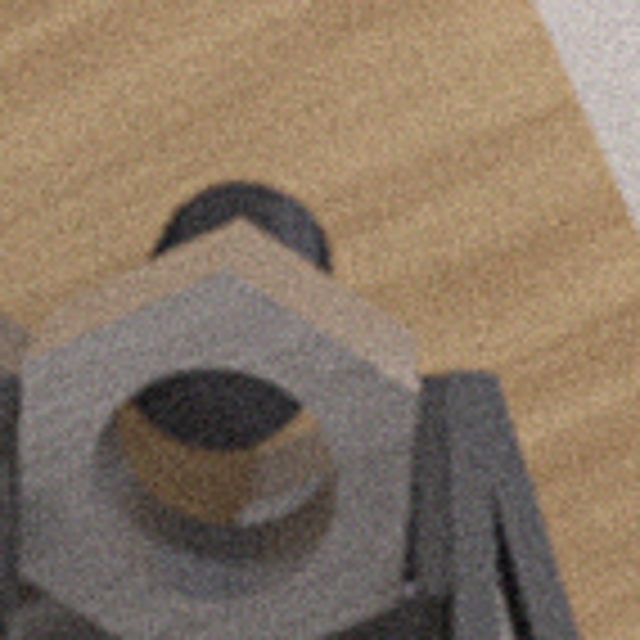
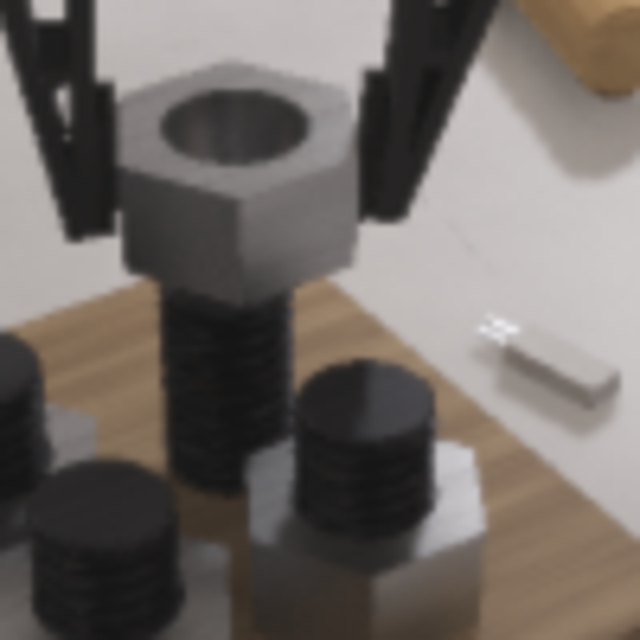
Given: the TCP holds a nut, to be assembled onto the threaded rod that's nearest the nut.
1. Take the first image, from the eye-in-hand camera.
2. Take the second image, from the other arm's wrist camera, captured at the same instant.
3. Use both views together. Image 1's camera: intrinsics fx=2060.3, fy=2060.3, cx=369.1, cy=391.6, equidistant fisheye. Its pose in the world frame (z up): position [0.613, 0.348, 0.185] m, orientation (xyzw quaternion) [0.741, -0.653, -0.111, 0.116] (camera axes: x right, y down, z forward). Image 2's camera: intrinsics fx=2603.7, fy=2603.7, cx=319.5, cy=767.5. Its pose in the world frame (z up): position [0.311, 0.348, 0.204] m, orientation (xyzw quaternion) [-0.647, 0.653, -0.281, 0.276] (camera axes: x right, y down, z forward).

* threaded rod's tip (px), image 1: (217, 357)
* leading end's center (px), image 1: (229, 418)
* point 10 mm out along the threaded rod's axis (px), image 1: (205, 399)
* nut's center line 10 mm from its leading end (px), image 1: (217, 467)
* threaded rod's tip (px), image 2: (225, 274)
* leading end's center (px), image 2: (238, 234)
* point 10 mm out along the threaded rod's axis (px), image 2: (223, 197)
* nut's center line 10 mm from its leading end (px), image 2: (236, 155)
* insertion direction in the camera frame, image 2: [0.00, 0.72, 0.69]
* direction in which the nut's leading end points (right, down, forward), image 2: [0.00, 0.72, 0.69]
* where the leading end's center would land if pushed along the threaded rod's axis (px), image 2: (239, 285)
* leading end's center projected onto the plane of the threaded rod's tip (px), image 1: (236, 388)
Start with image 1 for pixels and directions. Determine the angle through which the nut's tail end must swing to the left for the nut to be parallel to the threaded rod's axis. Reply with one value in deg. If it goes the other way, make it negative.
0
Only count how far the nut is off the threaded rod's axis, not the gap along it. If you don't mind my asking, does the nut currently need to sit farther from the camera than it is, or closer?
closer
